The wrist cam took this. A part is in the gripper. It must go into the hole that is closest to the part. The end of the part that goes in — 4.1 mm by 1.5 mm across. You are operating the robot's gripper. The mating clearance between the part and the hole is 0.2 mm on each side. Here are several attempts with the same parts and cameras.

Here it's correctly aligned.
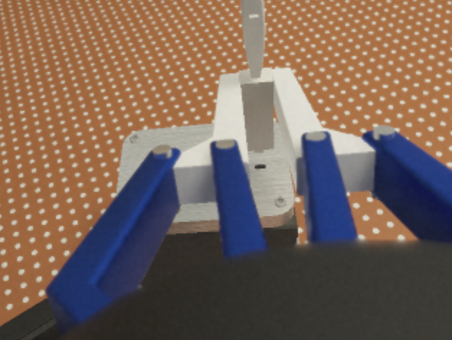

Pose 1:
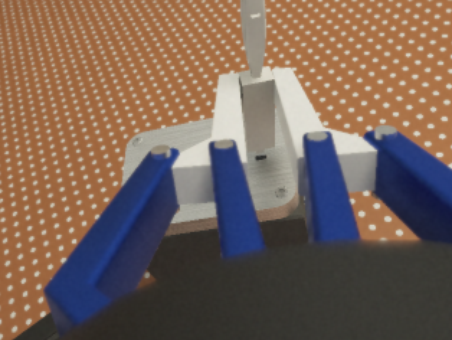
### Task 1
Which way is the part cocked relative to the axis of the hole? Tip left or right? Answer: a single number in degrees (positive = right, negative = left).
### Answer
-9
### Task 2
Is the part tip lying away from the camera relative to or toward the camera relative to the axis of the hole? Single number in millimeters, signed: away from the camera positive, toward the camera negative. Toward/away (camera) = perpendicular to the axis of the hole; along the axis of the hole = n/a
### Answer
1.1
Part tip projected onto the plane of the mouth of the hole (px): [260, 155]
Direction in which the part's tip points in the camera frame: [0.14, 0.65, 0.74]

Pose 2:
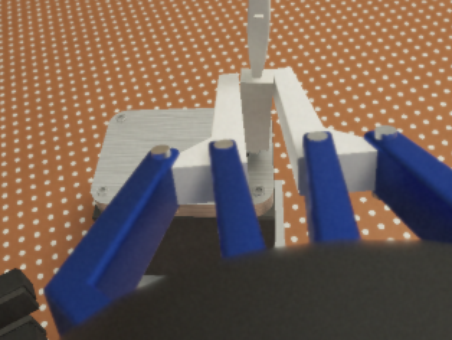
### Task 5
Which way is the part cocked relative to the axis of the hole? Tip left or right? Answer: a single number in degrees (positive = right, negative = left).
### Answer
-3
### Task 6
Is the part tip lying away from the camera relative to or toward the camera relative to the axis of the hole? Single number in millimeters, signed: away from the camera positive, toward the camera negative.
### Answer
-0.1
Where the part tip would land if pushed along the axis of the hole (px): [254, 154]
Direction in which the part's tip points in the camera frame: [0.08, 0.66, 0.75]

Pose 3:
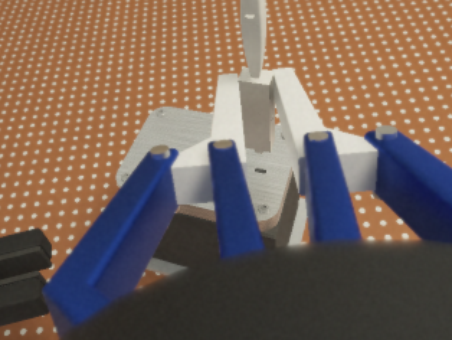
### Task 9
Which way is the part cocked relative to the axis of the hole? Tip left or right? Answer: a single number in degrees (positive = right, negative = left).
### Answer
0
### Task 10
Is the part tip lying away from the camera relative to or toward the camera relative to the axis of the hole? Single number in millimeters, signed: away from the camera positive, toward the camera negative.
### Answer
-0.1
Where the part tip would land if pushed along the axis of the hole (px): [260, 170]
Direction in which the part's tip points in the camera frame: [0.14, 0.65, 0.74]

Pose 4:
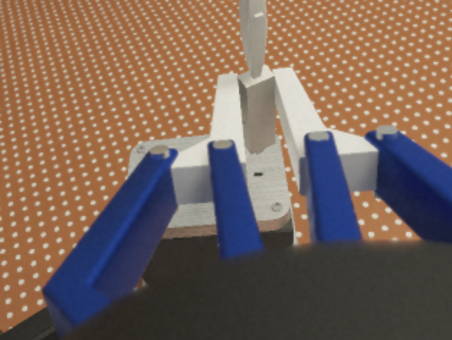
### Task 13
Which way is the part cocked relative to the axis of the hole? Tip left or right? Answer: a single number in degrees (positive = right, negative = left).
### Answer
-1
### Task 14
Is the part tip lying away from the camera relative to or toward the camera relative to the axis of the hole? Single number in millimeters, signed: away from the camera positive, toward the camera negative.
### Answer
-6.3
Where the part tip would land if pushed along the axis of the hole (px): [262, 185]
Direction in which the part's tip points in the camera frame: [0.14, 0.65, 0.74]

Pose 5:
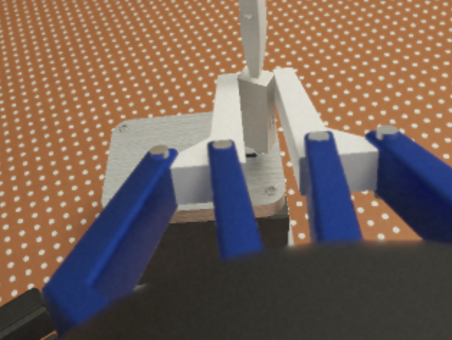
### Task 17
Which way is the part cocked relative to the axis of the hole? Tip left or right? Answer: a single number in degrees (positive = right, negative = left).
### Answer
0
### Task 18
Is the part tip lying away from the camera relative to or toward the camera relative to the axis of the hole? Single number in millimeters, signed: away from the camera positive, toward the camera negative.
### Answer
-0.7
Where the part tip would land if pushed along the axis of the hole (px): [259, 156]
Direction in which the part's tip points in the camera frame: [0.14, 0.65, 0.74]

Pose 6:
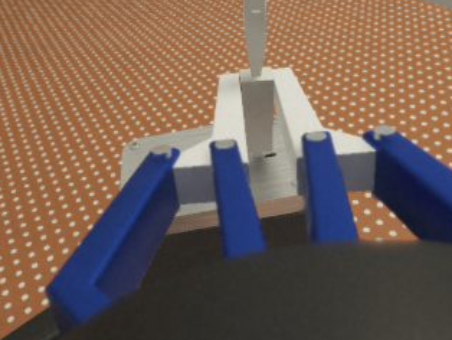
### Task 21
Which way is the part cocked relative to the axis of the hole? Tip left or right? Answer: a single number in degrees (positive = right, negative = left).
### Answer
-3
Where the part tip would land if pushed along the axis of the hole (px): [258, 156]
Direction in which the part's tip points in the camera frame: [0.12, 0.70, 0.71]
